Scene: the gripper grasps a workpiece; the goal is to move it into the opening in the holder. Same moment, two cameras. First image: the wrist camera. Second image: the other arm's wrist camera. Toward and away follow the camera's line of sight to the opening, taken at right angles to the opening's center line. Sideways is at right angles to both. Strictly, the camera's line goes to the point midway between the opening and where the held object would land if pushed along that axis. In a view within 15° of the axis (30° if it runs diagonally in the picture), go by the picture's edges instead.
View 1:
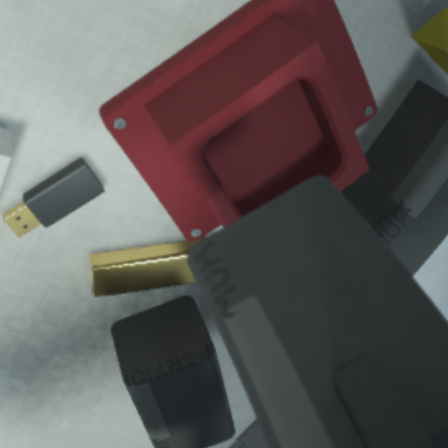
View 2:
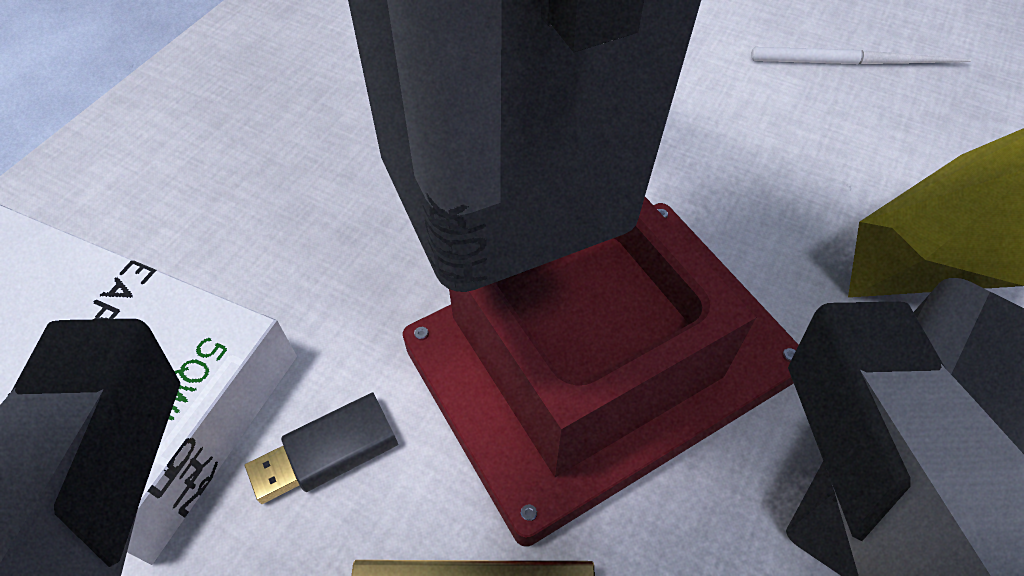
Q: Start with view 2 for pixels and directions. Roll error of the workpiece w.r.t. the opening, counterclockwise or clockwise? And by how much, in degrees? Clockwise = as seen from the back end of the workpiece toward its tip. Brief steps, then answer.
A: Across its tip, its midline runs from [410, 215] to [595, 152]
Matched to the opening, that would run from [414, 223] to [590, 144]
So it's rolled about 6° clockwise
Final answer: clockwise, 6°
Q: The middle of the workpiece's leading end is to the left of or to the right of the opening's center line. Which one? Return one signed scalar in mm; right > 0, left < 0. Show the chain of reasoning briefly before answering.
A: Tip at [506, 182], opening at [594, 284]
Gap along the axis ≈ 46.0 mm
Pushed straight in, it lands at [508, 300]
Its miss has a component of 85.1 px left
Scale that way ≈ 3.75 px/mm
Offset = 85.1 / 3.75 = 22.7 mm
Final answer: -22.7
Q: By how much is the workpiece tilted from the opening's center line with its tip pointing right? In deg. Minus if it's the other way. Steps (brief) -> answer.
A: Tip at [506, 182]
30 mm back along its center line: [507, 72]
If it were straight, that would be at [503, 66]
The difference has a component of 5.0 px right
At about 5.7 px/mm, that's 5.0 / 5.7 = 0.9 mm
Its back end leans asin(0.9 / 30) = 2° that way, so its tip points left
Final answer: -2
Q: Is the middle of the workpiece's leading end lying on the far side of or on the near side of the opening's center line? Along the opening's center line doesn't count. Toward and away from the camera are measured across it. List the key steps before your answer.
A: View 2: tip at [506, 182], opening at [594, 284]
View 1: tip at [273, 261], opening at [280, 158]
Let g be the gap along the axis, d the offset away from view 2's camera, and s the offset to the right in view 2
s ≈ -22.7 mm
In view 2 it looks 18.1 mm out along the axis: 0.57 g + 0.82 d + 0.09 s = 18.1
In view 1 it looks 19.8 mm out along the axis: 0.64 g - 0.51 d + 0.58 s = 19.8
Solving: g = 45.7 mm, d = -7.2 mm
Final answer: near side
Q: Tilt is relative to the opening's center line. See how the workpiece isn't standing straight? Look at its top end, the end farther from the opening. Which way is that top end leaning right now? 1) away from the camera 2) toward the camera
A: 2
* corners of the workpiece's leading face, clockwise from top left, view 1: [182, 249], [324, 169], [347, 270], [226, 337]
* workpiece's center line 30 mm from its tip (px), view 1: [321, 338]
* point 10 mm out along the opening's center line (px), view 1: [293, 172]
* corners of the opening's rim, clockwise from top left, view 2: [482, 260], [614, 197], [713, 308], [570, 387]
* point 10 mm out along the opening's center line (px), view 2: [598, 262]
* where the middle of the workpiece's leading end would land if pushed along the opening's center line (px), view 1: [219, 180]
